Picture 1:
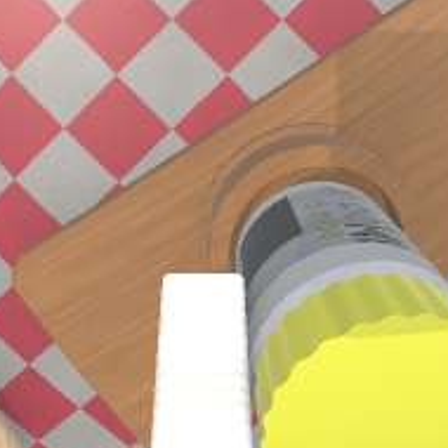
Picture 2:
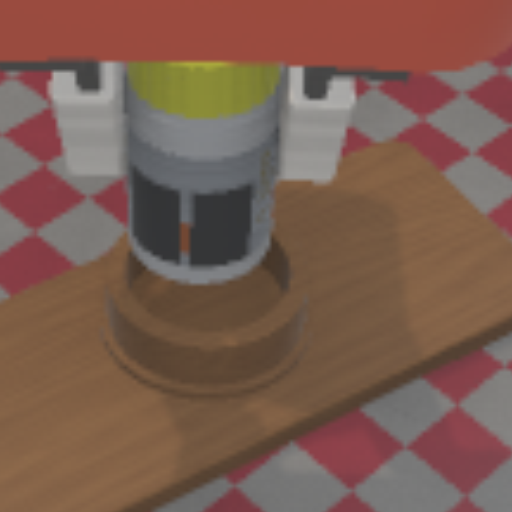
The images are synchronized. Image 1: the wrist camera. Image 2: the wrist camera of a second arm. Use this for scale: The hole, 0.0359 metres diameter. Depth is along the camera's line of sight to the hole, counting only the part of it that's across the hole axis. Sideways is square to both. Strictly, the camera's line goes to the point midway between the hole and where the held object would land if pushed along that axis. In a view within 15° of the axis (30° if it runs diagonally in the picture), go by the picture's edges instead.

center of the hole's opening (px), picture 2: [207, 269]
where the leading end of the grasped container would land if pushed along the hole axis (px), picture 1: [308, 243]
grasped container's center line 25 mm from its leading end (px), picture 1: [338, 309]
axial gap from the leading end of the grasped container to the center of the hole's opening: 7 mm
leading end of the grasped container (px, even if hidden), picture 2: [199, 239]
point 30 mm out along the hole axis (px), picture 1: [348, 313]
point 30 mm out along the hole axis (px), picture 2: [211, 168]
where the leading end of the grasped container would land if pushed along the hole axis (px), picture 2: [198, 262]
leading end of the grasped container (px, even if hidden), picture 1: [314, 255]

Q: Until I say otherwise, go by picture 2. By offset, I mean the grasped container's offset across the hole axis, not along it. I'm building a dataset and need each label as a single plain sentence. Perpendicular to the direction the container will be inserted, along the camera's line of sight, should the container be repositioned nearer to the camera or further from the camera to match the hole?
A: It should be repositioned nearer to the camera.

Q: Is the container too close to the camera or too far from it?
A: Too far
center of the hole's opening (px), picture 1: [318, 251]
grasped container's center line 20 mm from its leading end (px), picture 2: [201, 170]

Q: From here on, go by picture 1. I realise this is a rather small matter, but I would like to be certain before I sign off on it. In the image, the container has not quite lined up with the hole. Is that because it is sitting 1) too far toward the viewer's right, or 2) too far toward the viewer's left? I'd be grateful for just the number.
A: 2

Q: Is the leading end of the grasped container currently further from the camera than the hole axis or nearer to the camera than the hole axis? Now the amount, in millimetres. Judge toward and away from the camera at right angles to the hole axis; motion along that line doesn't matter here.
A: 3 mm nearer

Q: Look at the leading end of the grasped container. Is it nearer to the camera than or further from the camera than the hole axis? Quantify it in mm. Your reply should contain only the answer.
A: 3 mm nearer
